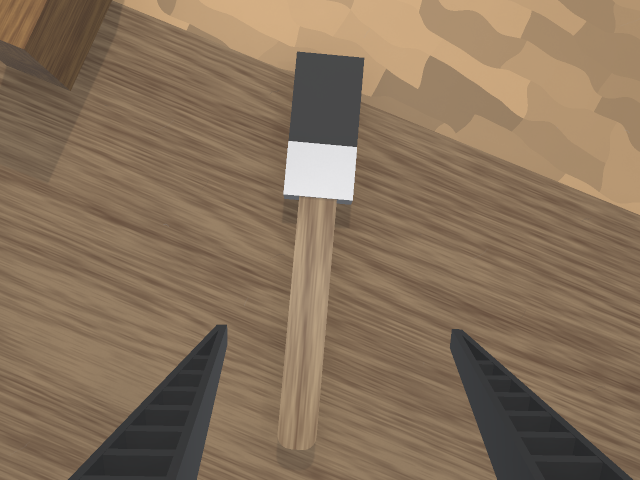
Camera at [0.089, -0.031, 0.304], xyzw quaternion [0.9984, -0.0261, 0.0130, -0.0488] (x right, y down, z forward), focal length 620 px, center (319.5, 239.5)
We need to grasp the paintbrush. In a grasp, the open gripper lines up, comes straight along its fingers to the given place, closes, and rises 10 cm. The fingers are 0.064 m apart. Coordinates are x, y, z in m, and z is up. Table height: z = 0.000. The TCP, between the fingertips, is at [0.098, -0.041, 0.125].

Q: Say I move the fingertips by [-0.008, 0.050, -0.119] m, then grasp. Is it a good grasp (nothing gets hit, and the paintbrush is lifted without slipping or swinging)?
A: Yes.

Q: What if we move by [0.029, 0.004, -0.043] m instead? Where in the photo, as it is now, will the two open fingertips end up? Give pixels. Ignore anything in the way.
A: [323, 312] and [502, 315]

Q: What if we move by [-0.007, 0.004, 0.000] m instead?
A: [202, 320] and [426, 325]
